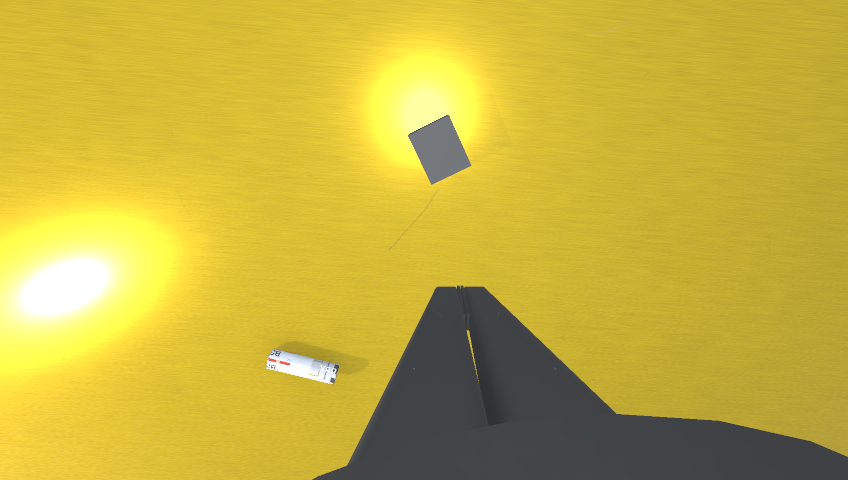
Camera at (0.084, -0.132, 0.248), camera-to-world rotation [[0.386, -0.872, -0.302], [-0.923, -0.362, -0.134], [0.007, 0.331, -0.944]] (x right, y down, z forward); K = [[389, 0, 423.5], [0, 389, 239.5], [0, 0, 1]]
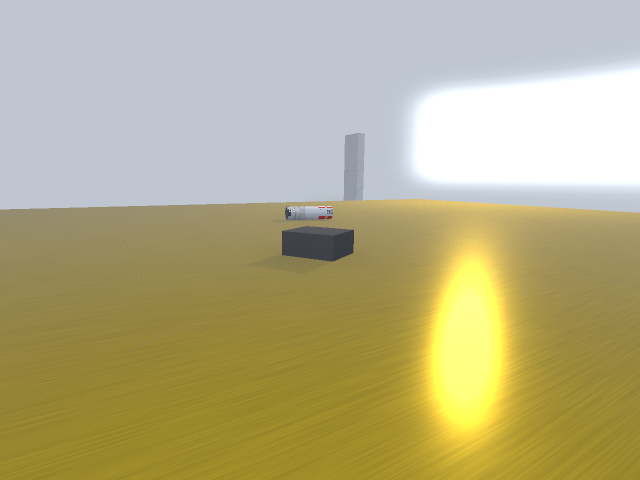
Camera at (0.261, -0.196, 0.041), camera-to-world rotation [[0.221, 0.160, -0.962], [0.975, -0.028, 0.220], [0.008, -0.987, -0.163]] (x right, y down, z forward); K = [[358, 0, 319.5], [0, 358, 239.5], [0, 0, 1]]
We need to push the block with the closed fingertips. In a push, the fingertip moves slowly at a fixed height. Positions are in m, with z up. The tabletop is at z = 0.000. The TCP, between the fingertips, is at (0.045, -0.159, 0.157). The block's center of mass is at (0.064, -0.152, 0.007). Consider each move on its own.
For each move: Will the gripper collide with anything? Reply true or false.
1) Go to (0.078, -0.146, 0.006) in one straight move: true
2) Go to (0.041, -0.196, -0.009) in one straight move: true
